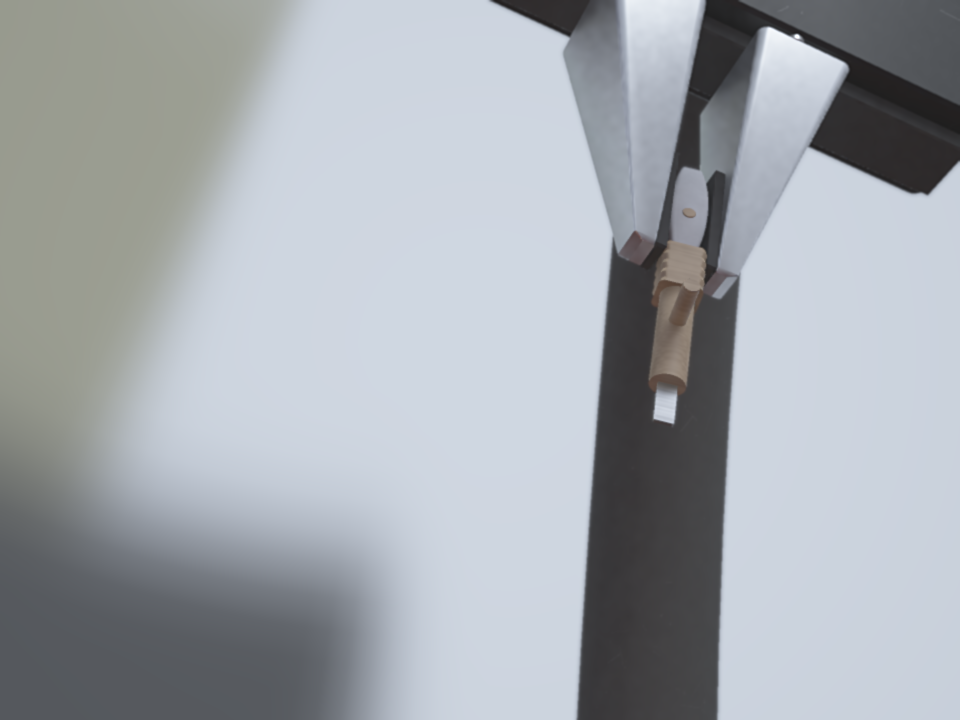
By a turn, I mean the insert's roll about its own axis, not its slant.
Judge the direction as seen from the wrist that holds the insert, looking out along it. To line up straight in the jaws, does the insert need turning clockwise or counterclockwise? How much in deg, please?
Counterclockwise, 12°
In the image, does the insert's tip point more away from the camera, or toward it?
Toward
